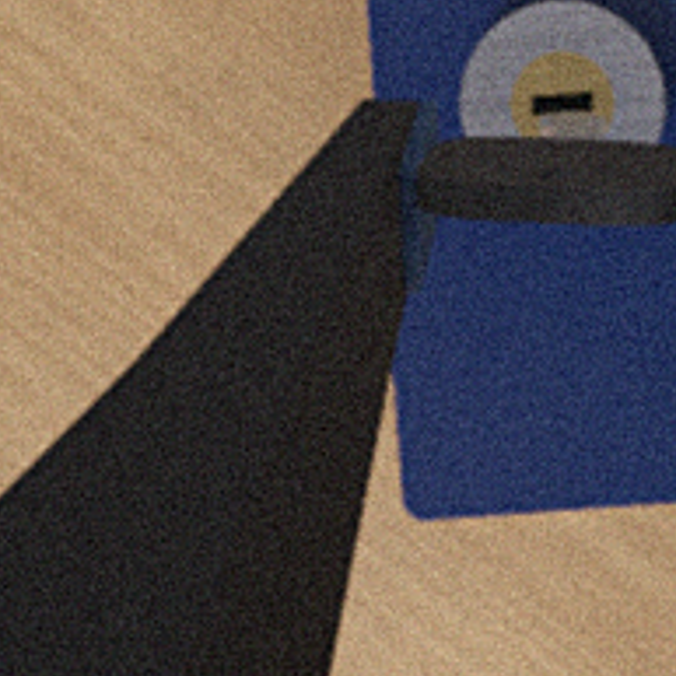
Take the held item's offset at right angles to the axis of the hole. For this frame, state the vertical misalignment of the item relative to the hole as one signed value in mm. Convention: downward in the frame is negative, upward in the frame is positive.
-1.2 mm
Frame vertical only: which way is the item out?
Toward the bottom
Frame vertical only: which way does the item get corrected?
Toward the top
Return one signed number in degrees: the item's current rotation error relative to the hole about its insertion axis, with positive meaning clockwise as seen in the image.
6
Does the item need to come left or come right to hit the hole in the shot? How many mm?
Left, 1.8 mm
